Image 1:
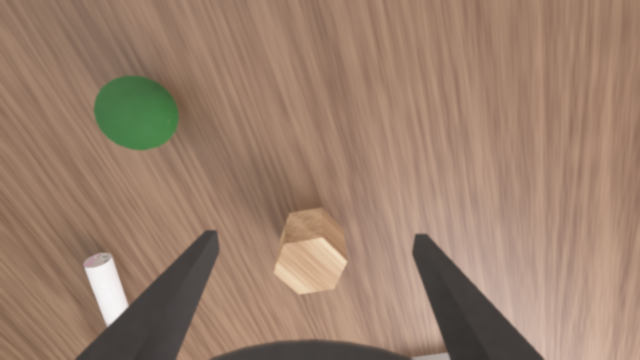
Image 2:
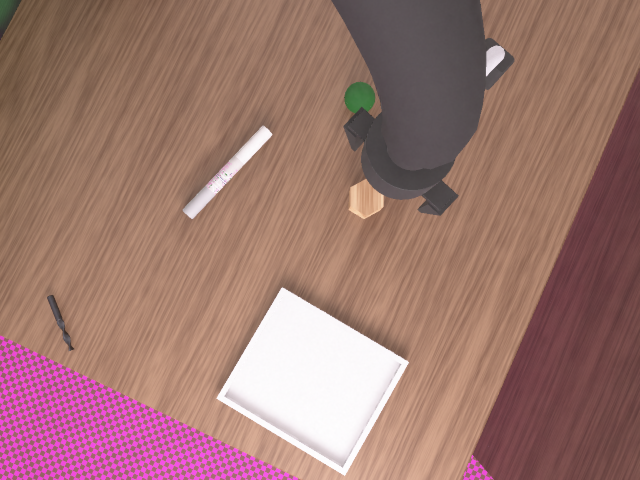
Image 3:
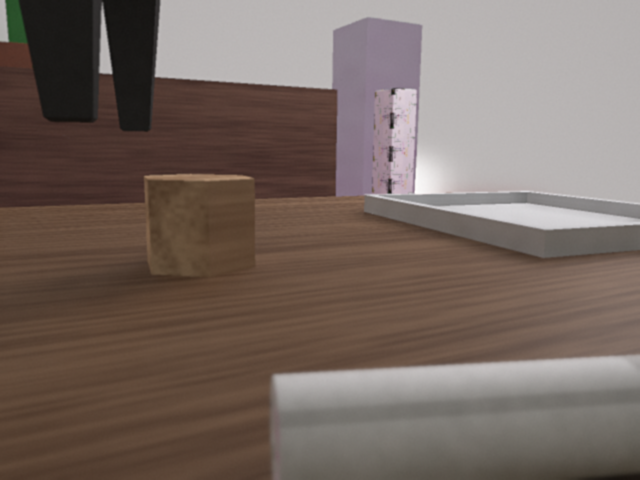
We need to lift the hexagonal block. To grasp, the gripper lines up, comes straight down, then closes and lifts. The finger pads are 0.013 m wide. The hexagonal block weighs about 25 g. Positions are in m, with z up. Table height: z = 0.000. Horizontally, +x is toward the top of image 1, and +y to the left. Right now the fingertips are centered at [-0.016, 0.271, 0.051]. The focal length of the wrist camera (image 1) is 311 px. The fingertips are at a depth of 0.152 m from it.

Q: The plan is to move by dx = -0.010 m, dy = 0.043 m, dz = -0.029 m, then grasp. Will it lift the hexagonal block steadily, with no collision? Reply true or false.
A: false
